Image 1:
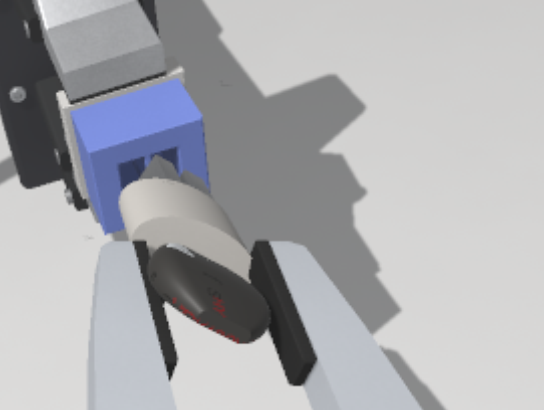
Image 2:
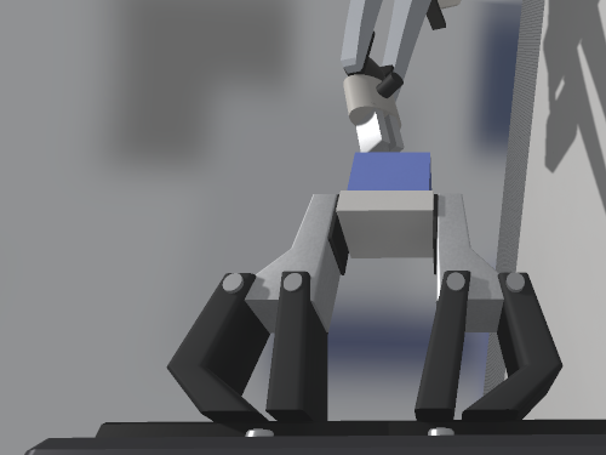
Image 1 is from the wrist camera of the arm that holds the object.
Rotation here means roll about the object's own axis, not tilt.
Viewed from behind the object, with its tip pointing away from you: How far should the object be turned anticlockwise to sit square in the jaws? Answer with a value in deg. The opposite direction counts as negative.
25.9
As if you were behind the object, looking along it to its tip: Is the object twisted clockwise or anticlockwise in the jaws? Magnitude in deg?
25.9° clockwise
